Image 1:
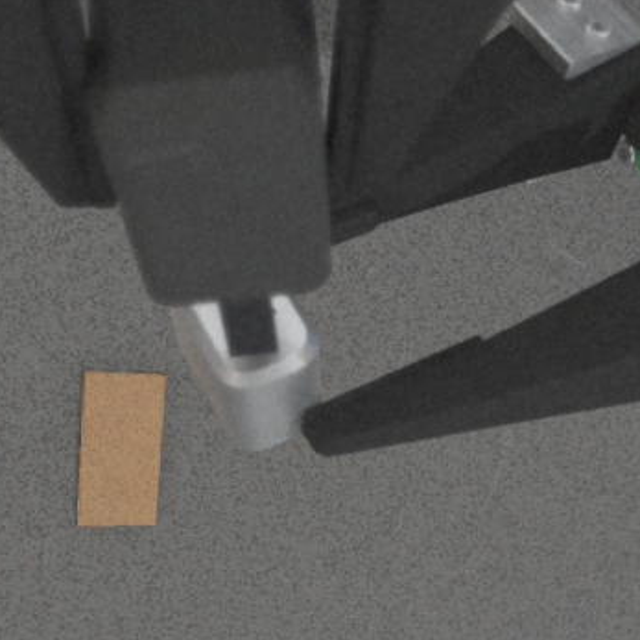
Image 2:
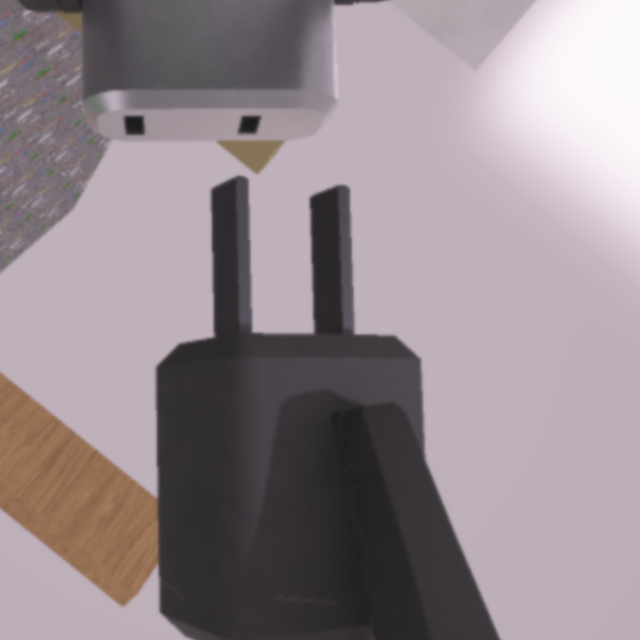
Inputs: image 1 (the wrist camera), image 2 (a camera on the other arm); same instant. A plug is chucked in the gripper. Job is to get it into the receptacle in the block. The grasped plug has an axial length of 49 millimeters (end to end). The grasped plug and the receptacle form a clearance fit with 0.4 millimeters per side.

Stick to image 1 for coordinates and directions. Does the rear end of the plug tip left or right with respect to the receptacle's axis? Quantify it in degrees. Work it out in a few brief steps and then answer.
Tip at (251, 309)
30 mm back along its center line: (222, 146)
If it were straight, that would be at (228, 143)
The difference has a component of 6.6 px left
At about 9.54 px/mm, that's 6.6 / 9.54 = 0.7 mm
Its rear end leans asin(0.7 / 30) = 1° that way, so its tip points right
Final answer: left, 1 degree

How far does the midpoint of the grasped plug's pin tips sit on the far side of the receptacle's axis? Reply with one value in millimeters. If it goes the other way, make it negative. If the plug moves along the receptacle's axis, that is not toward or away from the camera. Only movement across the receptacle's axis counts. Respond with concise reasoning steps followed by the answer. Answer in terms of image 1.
Image 1: tip at (251, 309), receptacle at (230, 283)
Image 2: tip at (280, 185), receptacle at (192, 125)
Let g be the gap along the axis, d the offset away from image 1's camera, and s the offset to the right in image 1
s ≈ 2.2 mm
In image 1 it looks -3.7 mm out along the axis: 0.6 g + 0.8 d - 0.01 s = -3.7
In image 2 it looks 6.8 mm out along the axis: 0.96 g - 0.1 d - 0.27 s = 6.8
Solving: g = 6.7 mm, d = -9.6 mm
Final answer: -9.6

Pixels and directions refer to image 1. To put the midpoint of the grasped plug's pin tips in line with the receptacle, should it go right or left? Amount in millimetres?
left, 2.2 mm

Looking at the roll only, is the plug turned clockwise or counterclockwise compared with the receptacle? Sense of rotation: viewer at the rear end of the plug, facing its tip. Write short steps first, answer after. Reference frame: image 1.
Across its tip, its midline runs from (227, 312) to (275, 307)
Matched to the receptacle, that would run from (229, 319) to (273, 299)
So it's rolled about 23° clockwise
Final answer: clockwise

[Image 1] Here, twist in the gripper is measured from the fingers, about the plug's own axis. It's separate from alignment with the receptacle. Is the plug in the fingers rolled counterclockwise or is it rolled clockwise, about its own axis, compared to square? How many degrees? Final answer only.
0 degrees

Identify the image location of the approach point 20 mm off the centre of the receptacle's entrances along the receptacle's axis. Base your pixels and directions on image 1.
(214, 185)

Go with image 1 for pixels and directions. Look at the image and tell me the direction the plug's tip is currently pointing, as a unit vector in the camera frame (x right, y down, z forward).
[0.09, 0.41, 0.91]

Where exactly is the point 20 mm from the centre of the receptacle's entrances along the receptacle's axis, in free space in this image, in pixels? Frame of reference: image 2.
(195, 304)

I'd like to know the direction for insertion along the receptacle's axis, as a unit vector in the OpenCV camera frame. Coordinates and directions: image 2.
[-0.03, -0.99, 0.13]

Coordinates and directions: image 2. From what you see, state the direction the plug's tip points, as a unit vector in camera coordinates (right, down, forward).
[-0.02, -0.99, 0.11]

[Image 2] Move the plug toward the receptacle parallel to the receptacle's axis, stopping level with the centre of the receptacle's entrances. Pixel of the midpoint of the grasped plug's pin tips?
(278, 127)

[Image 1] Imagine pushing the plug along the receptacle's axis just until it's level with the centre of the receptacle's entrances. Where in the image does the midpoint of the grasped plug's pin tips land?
(255, 338)
